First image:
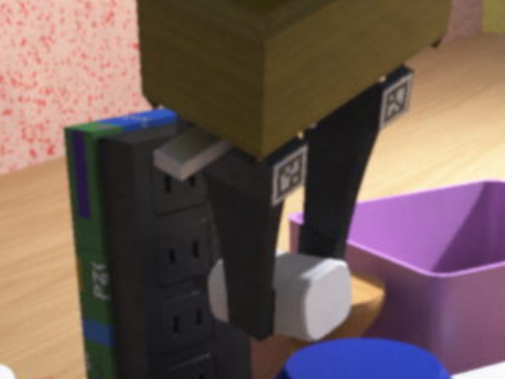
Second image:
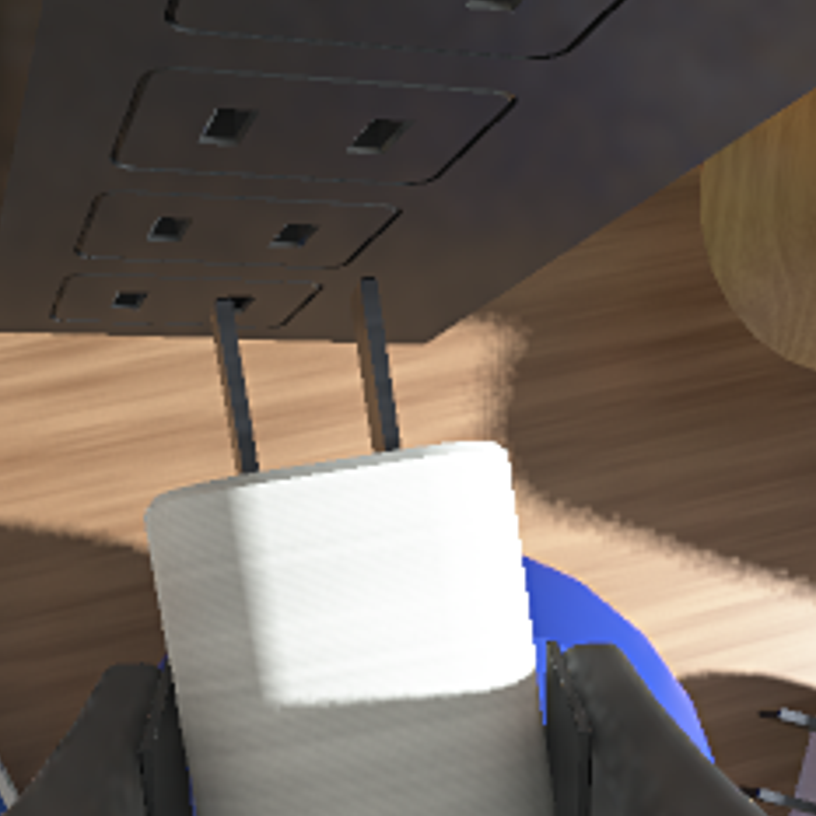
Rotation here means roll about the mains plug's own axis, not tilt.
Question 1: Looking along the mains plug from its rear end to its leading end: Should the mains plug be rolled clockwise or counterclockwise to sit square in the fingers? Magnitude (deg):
counterclockwise, 9 degrees

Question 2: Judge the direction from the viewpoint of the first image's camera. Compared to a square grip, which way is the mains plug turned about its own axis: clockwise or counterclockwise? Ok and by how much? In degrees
clockwise, 9 degrees

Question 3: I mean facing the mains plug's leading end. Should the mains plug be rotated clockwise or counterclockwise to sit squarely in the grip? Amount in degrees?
clockwise, 9 degrees
